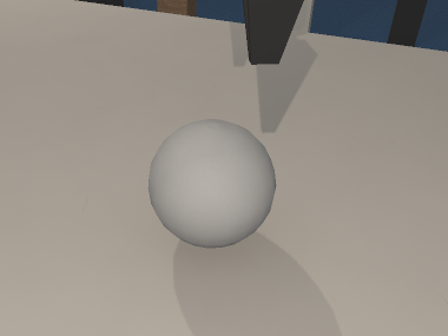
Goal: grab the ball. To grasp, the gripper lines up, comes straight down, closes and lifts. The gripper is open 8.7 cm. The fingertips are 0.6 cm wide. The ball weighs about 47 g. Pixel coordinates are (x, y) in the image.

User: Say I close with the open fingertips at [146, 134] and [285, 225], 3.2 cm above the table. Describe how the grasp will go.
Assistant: It's held firmly, and lifts cleanly.
